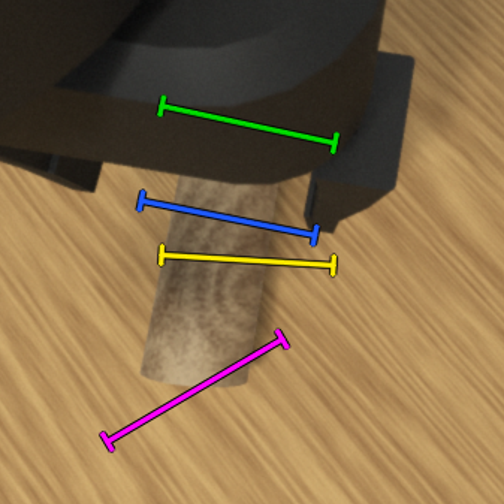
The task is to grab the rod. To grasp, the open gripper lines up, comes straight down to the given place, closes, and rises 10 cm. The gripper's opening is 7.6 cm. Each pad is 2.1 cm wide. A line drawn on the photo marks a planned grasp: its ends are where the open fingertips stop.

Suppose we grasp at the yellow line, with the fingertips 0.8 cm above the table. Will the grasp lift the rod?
Yes
